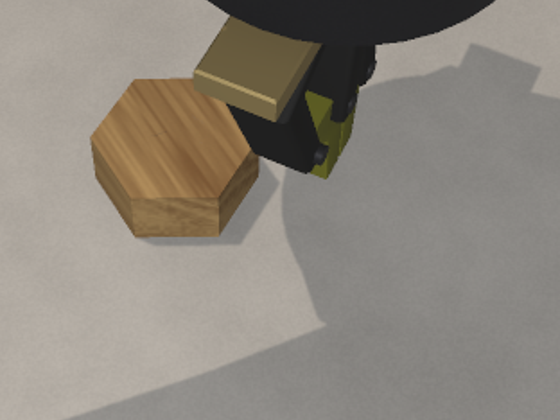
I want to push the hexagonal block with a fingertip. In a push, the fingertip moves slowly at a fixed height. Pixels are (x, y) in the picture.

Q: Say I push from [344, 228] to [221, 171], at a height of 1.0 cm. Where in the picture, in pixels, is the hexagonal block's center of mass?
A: [176, 157]

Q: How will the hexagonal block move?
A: It slides along with almost no turn.
